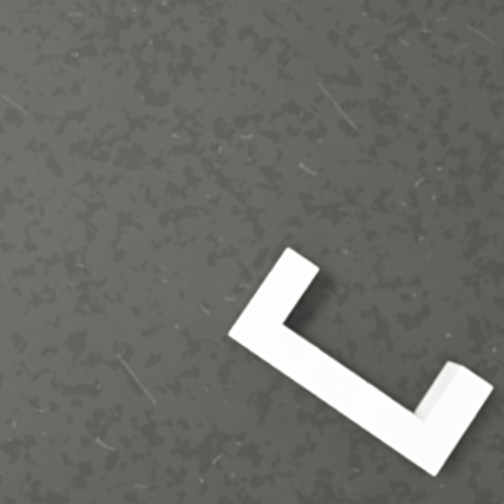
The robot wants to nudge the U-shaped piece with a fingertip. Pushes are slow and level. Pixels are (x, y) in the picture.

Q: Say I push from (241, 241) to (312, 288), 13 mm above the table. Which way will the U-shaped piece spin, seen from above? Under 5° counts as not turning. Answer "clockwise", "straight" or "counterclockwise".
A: clockwise
